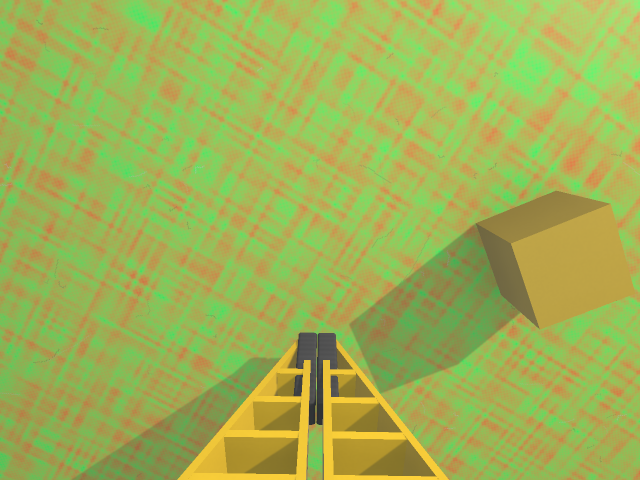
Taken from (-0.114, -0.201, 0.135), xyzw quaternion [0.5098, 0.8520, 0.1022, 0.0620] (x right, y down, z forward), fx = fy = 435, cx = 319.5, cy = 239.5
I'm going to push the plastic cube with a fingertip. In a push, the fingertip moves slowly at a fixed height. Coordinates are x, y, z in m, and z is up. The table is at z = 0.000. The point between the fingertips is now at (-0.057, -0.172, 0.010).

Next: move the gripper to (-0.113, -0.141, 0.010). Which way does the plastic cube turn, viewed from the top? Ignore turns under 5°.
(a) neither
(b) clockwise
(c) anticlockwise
b

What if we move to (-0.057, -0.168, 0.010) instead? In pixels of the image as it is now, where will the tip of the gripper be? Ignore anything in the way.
(328, 348)
